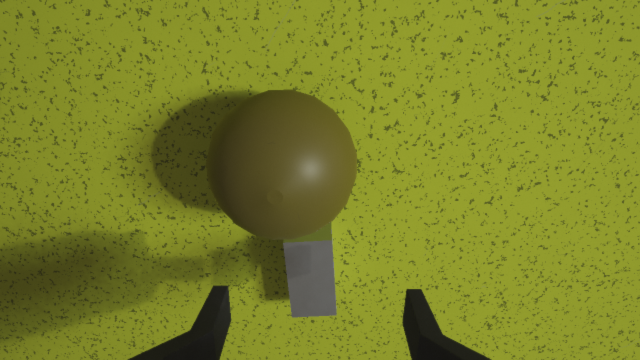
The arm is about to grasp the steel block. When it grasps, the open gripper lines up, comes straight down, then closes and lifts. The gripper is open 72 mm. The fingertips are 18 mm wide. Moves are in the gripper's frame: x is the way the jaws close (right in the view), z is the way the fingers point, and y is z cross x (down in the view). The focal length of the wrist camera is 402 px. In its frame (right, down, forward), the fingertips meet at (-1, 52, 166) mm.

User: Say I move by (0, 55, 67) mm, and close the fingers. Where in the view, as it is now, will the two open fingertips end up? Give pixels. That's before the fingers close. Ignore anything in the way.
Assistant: (258, 301) and (374, 303)

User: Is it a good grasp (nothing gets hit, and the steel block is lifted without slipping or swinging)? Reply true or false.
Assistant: true
